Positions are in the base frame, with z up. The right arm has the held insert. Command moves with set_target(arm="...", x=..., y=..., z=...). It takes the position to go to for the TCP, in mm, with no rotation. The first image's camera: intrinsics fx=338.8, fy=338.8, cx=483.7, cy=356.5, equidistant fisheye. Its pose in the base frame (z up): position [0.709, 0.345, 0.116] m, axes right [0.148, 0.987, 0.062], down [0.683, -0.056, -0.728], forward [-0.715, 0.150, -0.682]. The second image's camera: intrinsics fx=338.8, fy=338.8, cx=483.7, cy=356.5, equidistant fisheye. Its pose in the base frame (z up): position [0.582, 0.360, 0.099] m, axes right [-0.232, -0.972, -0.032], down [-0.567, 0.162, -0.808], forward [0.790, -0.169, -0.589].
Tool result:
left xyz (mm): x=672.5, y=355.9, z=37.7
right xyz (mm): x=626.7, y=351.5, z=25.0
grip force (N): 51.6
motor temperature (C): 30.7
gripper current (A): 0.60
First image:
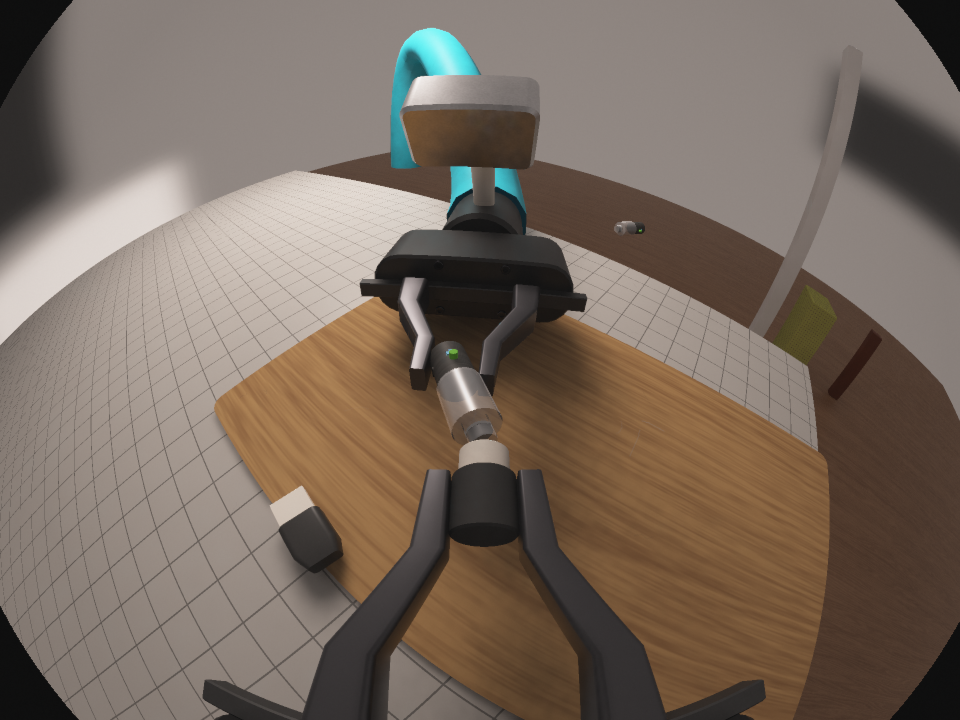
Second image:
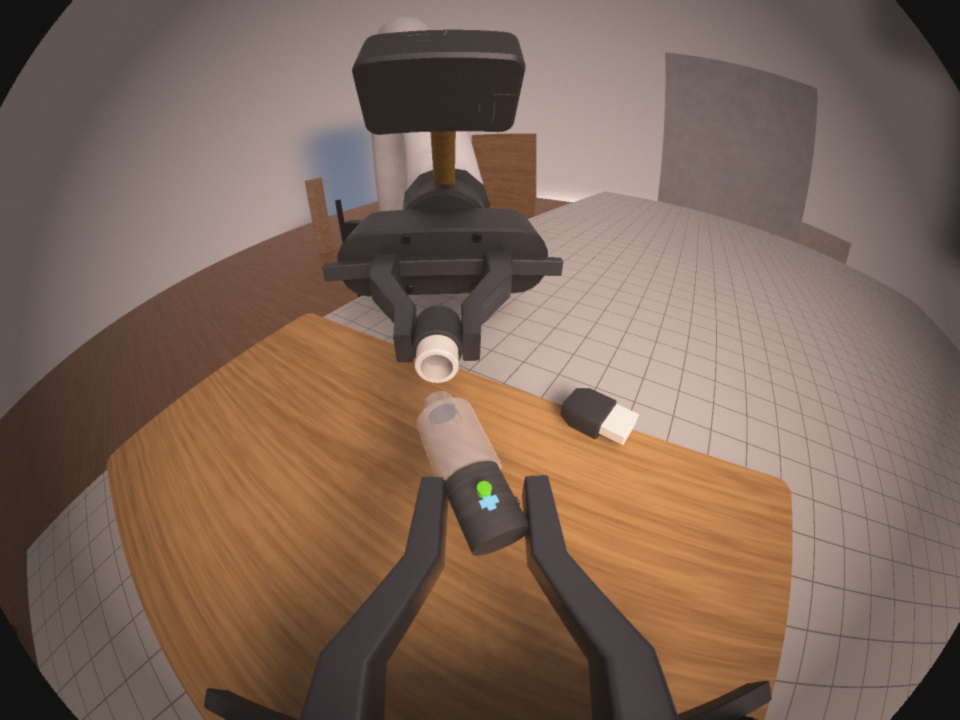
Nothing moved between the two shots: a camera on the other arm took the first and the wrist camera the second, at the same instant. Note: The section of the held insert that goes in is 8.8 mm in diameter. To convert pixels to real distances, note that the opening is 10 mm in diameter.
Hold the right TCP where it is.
set_target(arm="right", x=626.7, y=351.5, z=25.0)
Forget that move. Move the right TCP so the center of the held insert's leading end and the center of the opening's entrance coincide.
set_target(arm="right", x=633.9, y=349.9, z=31.9)
